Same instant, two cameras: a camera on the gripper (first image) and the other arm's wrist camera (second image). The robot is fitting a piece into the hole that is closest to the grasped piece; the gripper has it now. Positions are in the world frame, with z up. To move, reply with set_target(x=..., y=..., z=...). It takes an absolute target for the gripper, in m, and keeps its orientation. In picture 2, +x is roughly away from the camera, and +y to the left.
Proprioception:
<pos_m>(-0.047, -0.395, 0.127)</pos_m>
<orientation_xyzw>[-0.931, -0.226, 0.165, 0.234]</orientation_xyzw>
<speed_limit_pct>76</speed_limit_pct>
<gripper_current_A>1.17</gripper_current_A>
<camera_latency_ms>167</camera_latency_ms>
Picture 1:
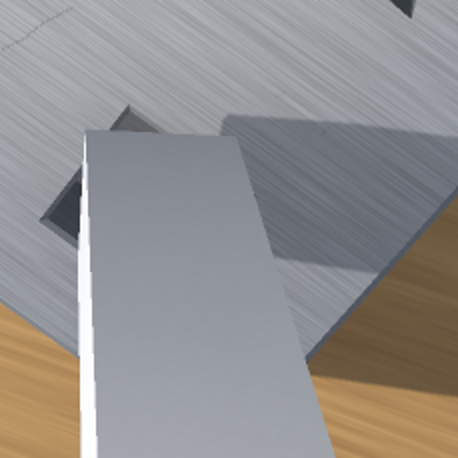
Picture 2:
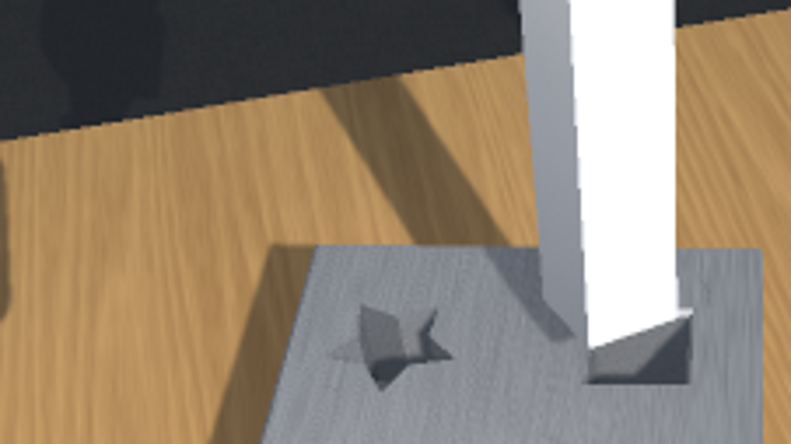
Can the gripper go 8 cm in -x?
set_target(x=-0.127, y=-0.395, z=0.127)
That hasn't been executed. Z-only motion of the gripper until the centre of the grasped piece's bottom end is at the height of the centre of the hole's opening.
set_target(x=-0.047, y=-0.395, z=0.116)
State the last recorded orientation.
[-0.931, -0.226, 0.165, 0.234]
